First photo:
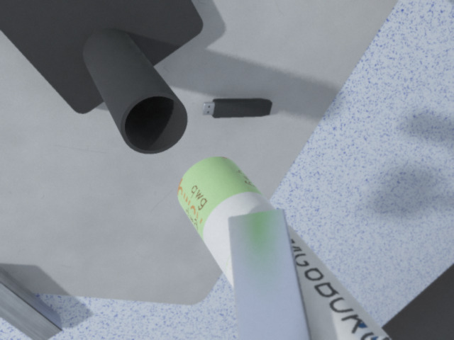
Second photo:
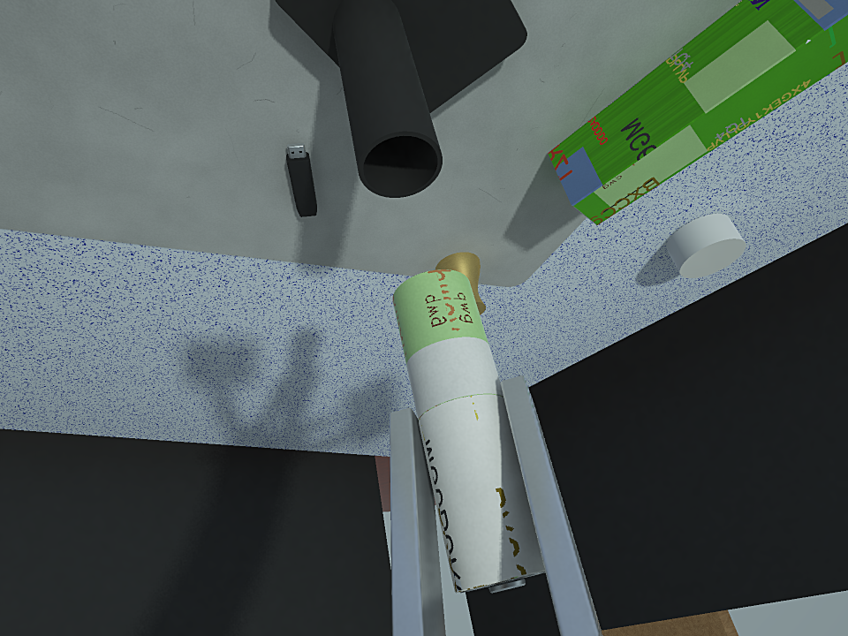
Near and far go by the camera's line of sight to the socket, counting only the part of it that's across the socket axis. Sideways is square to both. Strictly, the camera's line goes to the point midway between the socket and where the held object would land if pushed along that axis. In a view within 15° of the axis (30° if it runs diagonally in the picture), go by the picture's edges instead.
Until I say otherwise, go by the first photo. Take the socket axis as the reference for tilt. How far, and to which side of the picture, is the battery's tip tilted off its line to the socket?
2° to the left
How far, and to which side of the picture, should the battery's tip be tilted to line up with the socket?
2° to the right
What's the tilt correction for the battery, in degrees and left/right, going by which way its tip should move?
2° right
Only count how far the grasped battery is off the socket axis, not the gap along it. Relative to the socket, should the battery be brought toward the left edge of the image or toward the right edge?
It should be brought toward the left edge.
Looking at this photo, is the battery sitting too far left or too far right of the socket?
It's sitting too far right.
